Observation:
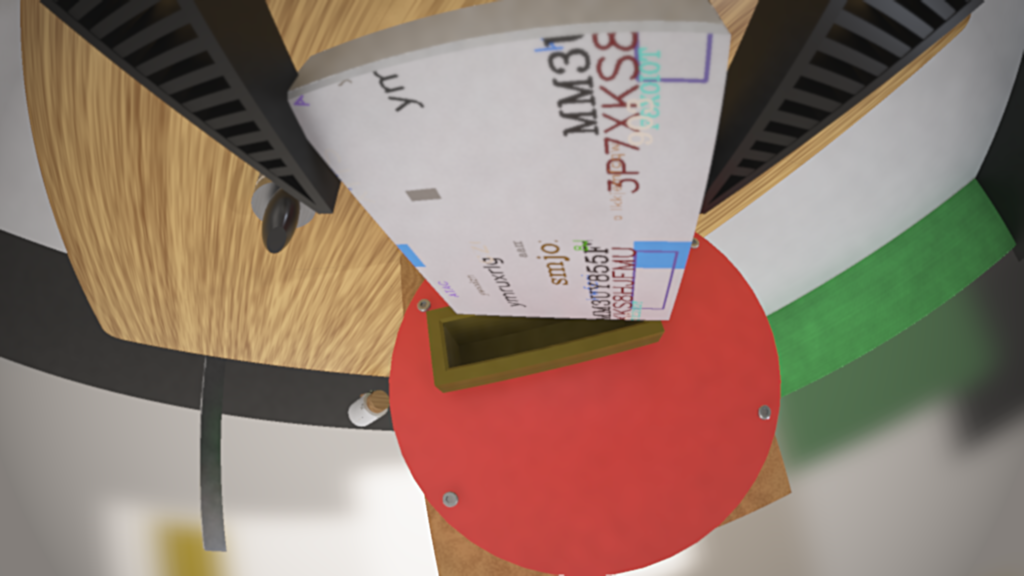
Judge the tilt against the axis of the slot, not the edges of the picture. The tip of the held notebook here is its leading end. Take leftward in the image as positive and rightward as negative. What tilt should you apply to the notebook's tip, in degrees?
7°

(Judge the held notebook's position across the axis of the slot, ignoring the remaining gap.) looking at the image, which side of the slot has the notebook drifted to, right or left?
right

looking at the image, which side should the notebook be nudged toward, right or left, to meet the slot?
left

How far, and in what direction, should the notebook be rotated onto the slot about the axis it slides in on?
20 degrees counterclockwise

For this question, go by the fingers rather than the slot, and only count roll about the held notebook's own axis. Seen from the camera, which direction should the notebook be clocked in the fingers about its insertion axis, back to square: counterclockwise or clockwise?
counterclockwise
